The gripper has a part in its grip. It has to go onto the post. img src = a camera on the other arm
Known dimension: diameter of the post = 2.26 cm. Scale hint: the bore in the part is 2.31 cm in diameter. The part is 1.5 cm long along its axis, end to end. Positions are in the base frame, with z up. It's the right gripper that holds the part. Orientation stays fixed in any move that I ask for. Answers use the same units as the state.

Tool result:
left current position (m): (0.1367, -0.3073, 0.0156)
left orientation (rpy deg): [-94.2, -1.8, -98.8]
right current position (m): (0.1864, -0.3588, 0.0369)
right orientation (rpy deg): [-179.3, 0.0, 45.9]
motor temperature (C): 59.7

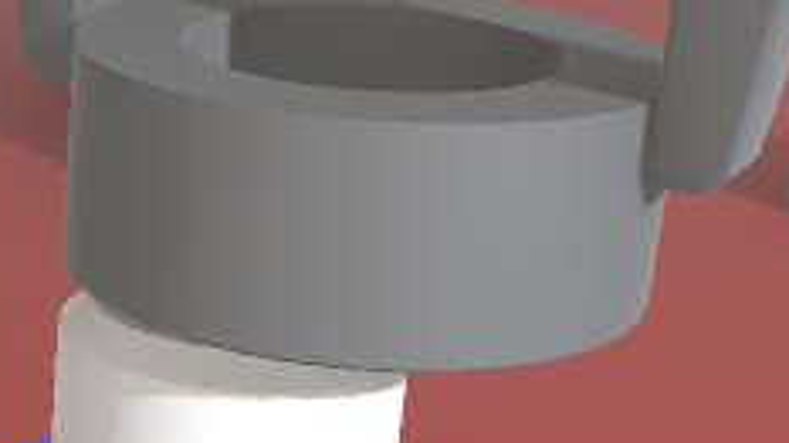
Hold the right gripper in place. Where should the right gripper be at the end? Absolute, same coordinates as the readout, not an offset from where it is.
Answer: (0.1864, -0.3588, 0.0369)
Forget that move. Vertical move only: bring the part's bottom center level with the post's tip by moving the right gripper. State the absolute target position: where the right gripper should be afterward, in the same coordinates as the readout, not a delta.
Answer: (0.1864, -0.3588, 0.0344)
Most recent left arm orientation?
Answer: [-94.2, -1.8, -98.8]
